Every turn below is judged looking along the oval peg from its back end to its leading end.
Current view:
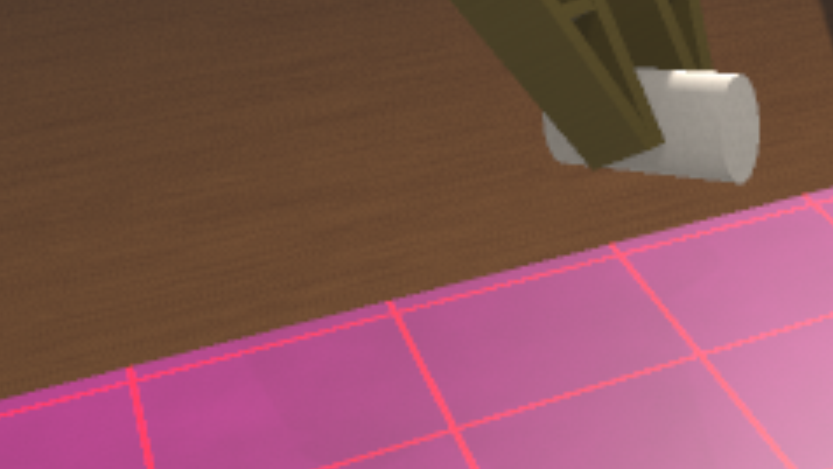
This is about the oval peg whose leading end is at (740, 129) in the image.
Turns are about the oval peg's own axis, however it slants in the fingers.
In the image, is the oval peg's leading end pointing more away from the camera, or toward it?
Toward

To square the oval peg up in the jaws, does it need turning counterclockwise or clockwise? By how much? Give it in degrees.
Clockwise, 15°
